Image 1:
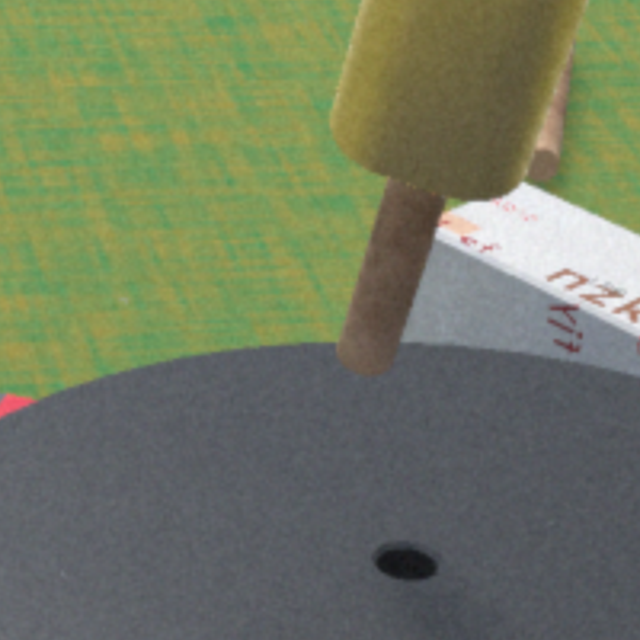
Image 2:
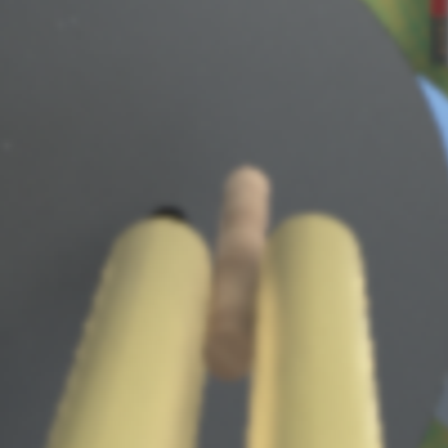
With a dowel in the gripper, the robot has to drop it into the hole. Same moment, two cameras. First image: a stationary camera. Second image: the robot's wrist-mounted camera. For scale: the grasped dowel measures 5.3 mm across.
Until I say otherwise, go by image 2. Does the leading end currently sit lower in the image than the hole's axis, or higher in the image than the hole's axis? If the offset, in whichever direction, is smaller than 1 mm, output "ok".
higher

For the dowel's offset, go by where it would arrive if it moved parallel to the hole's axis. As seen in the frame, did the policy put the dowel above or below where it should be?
Above
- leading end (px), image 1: (365, 353)
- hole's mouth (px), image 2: (167, 229)

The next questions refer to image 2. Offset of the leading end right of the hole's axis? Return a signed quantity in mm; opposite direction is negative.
6.8

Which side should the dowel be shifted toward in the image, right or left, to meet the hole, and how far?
Left, 6.8 mm
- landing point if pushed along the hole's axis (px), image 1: (349, 507)
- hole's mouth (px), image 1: (407, 560)
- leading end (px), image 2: (246, 188)
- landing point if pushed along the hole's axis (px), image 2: (216, 174)

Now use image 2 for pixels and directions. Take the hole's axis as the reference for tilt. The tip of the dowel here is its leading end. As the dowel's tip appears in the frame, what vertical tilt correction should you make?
Tip tilted down

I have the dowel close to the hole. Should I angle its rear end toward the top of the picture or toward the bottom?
Top

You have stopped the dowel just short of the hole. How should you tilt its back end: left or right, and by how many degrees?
Right, 16°

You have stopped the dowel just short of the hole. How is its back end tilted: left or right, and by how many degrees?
Left, 16°
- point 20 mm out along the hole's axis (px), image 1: (431, 363)
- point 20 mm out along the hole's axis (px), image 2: (201, 253)
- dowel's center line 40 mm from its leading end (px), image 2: (233, 319)
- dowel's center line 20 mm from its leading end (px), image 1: (416, 191)
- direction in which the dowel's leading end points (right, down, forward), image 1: [-0.16, 0.53, 0.83]
